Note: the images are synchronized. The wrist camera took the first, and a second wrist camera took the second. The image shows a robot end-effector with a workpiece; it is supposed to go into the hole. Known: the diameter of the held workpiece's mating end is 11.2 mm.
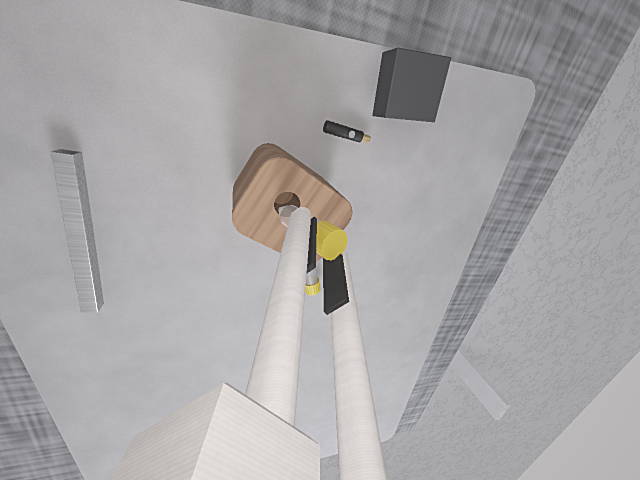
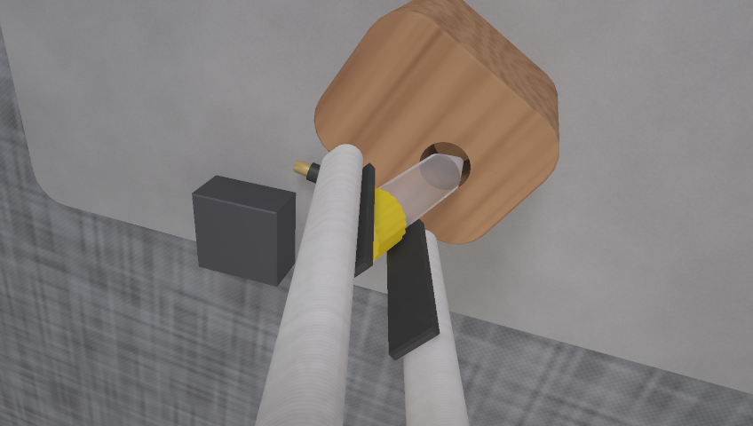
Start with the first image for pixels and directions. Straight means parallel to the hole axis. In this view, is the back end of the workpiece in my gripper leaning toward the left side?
No

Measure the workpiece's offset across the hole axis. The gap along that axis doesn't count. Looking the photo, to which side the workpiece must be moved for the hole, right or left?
Right

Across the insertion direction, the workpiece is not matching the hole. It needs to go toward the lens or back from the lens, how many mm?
Toward the lens, 0.7 mm.

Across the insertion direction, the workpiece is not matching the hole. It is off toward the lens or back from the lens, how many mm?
Back from the lens, 0.7 mm.
